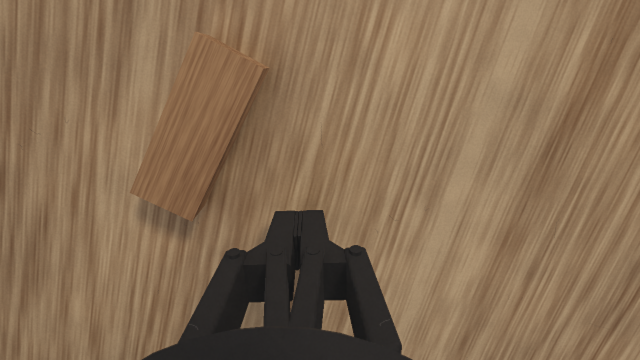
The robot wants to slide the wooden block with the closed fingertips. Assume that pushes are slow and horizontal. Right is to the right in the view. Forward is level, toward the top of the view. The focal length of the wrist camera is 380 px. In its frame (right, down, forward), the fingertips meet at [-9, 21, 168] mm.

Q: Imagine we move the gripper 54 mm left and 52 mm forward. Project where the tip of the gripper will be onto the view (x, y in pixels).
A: [162, 108]

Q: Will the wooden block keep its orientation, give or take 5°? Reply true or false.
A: false
